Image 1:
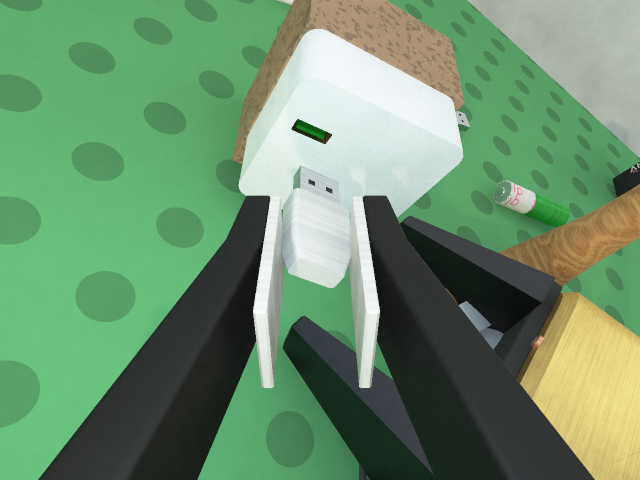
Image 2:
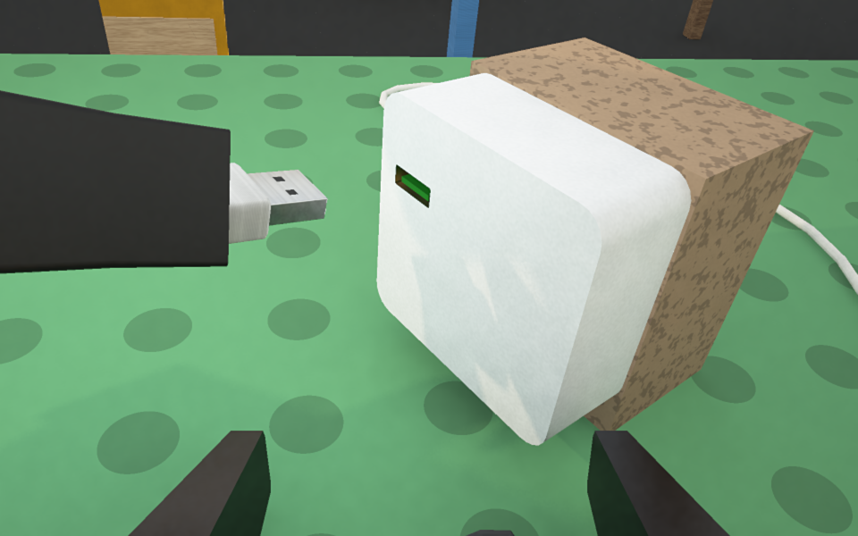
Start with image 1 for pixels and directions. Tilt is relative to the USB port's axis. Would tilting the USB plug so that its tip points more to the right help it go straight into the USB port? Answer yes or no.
yes
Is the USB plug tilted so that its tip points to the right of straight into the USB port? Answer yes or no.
no
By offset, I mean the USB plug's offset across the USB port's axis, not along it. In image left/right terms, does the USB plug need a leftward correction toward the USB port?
Yes
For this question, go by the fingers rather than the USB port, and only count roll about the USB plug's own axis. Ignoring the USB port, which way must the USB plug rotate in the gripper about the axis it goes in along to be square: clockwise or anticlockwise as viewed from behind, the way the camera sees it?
anticlockwise
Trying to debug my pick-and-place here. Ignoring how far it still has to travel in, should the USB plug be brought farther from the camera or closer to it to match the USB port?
Farther
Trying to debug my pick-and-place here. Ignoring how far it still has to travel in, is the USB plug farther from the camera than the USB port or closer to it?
Closer
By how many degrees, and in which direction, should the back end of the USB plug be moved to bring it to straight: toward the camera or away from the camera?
10°, away from the camera
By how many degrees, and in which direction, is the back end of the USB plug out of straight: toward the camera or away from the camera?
10°, toward the camera
